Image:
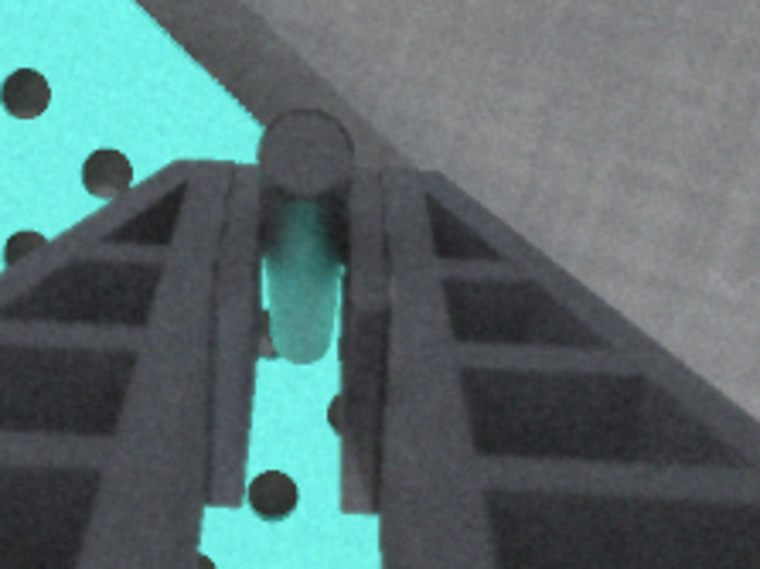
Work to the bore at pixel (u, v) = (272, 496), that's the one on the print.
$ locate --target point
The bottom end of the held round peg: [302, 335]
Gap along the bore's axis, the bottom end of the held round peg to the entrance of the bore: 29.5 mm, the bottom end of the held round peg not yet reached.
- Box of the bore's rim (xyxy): [246, 470, 298, 522]
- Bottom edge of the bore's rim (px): [272, 522]
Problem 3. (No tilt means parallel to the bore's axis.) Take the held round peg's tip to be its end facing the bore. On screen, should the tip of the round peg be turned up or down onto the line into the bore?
up
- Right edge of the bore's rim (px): [299, 496]
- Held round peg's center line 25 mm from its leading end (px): [303, 281]
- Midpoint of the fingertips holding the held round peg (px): [303, 253]
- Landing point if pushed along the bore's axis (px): [304, 287]
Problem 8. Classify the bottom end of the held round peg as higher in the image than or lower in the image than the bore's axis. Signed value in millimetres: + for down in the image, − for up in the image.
-24.1
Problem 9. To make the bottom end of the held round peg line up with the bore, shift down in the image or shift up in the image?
Down
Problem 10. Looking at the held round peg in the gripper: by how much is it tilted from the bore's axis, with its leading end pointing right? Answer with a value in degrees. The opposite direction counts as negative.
-1
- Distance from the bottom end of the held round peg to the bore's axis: 24.4 mm
